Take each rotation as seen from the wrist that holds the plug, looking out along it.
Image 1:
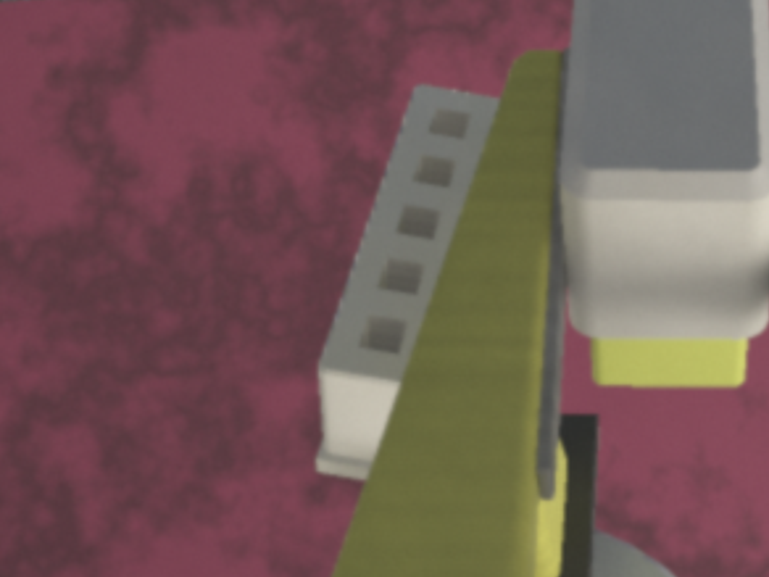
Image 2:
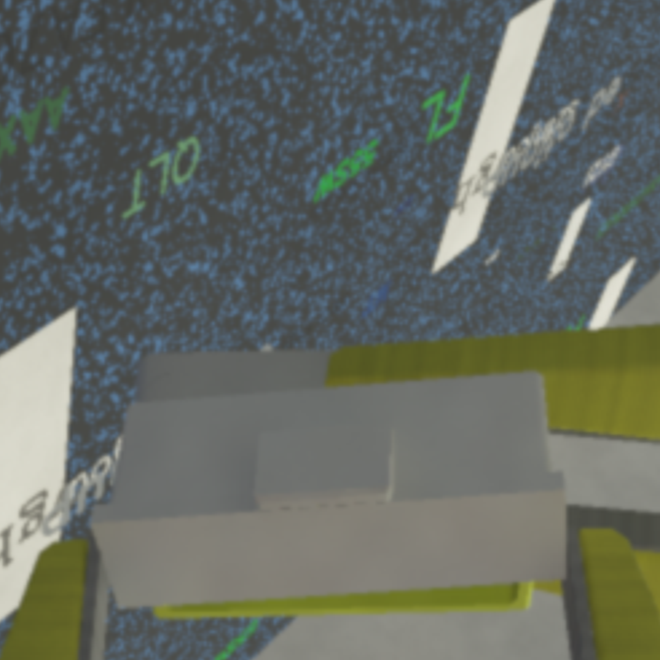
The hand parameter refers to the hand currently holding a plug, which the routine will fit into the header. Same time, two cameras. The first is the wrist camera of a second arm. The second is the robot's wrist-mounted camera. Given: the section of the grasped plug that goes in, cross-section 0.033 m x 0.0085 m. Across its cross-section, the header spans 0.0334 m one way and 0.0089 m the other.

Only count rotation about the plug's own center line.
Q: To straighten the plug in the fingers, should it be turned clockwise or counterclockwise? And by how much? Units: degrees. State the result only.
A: clockwise, 6°
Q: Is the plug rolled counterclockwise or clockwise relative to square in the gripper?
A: counterclockwise
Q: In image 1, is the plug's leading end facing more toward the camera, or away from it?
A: toward
